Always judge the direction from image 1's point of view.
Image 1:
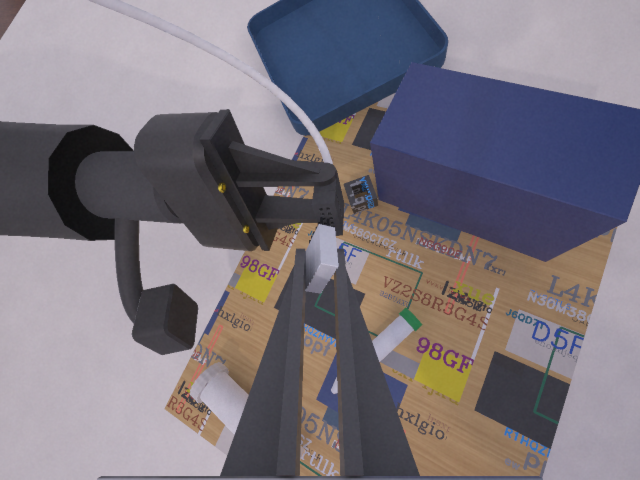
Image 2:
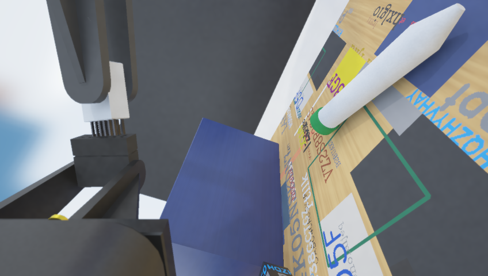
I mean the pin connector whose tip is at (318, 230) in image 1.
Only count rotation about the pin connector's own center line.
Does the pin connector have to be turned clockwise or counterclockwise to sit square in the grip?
counterclockwise
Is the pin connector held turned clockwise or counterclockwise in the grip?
clockwise
